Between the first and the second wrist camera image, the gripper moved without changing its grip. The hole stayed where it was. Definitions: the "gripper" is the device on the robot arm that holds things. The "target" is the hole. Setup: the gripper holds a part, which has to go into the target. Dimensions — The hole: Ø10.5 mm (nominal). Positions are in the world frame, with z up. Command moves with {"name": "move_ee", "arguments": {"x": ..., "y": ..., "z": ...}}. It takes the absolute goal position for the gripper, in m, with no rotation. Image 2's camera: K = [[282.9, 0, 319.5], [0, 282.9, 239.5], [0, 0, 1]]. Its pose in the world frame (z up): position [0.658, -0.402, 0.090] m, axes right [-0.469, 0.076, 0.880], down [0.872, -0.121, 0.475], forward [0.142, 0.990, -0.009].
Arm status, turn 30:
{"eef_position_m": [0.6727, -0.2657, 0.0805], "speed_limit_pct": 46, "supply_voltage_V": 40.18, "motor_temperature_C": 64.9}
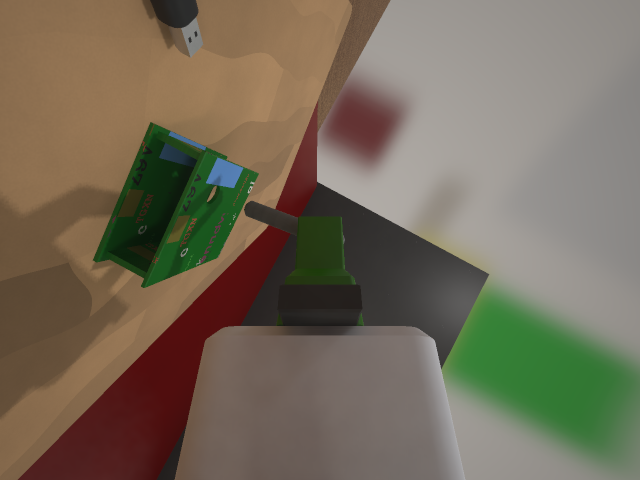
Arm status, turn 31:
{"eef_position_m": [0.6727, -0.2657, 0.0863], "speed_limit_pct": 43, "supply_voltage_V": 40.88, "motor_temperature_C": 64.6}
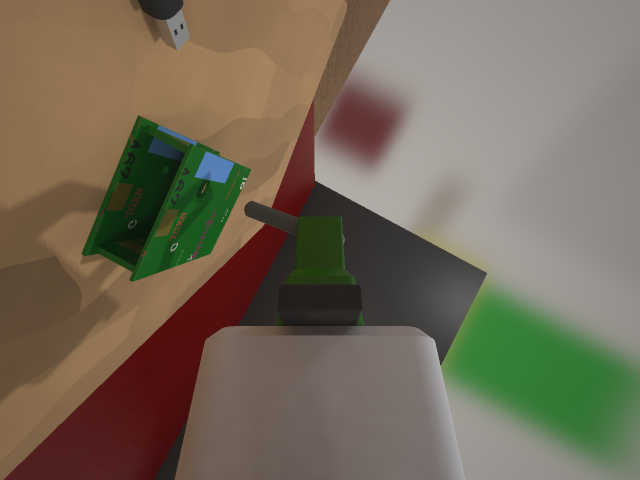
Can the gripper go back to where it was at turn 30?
{"name": "move_ee", "arguments": {"x": 0.6727, "y": -0.2657, "z": 0.0805}}
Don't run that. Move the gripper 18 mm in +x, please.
{"name": "move_ee", "arguments": {"x": 0.6907, "y": -0.2657, "z": 0.0863}}
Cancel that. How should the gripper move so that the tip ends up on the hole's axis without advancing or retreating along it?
{"name": "move_ee", "arguments": {"x": 0.6743, "y": -0.2708, "z": 0.0863}}
